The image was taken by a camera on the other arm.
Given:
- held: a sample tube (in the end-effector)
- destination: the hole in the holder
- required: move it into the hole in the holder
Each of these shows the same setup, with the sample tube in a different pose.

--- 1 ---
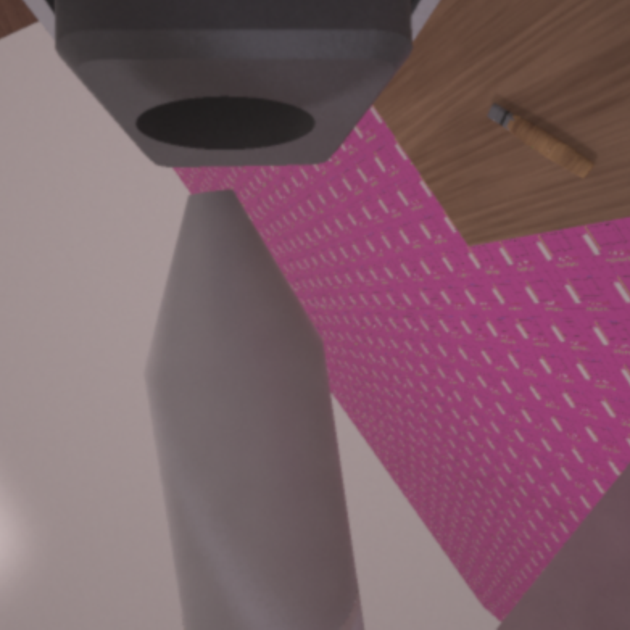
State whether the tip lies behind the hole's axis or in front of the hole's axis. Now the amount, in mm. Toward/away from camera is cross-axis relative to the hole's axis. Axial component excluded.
5 mm in front
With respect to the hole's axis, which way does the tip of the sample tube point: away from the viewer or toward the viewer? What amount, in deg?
5° toward
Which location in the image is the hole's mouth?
(227, 128)

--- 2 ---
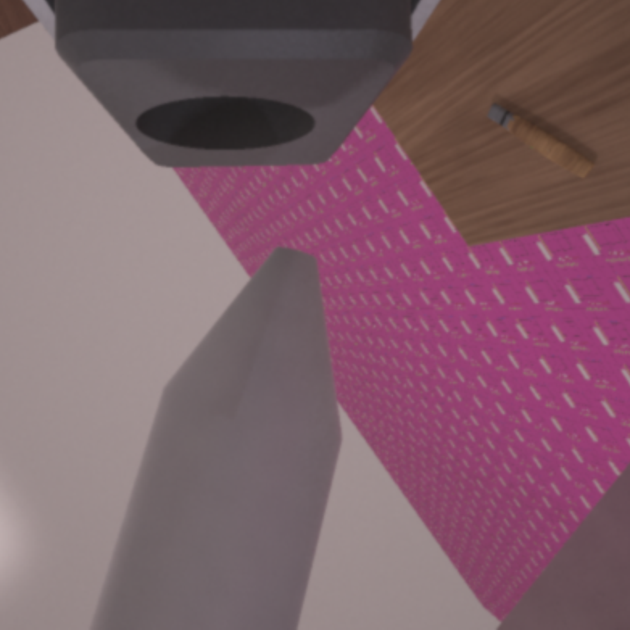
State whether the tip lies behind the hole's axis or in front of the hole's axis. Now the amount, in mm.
1 mm in front
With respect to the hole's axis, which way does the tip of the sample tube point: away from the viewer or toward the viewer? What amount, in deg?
7° away
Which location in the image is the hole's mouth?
(227, 128)

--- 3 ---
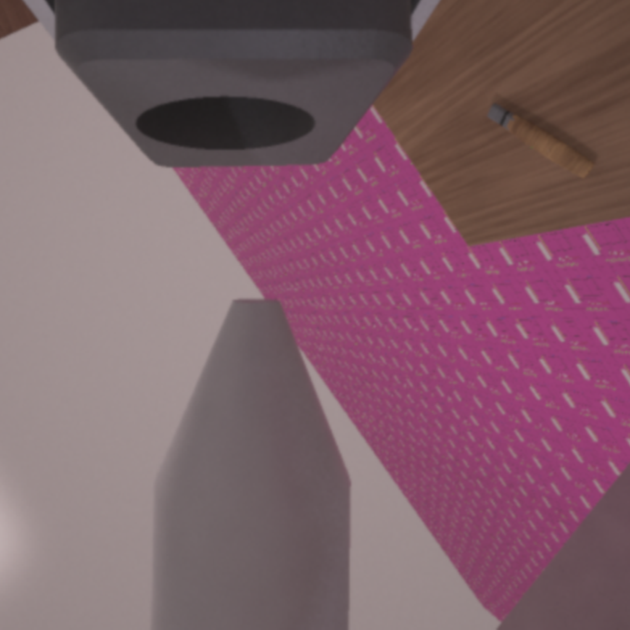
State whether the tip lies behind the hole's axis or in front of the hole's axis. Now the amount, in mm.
9 mm in front
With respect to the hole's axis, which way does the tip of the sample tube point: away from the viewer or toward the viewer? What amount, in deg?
2° toward
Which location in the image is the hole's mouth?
(227, 128)

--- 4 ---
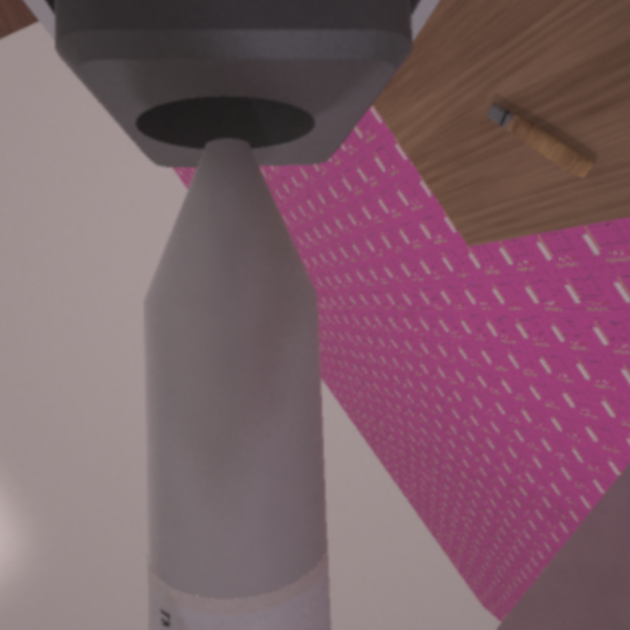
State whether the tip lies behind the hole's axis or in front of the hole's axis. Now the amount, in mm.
0 mm
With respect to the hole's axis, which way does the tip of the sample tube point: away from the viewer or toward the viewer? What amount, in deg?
0°
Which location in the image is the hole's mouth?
(227, 128)
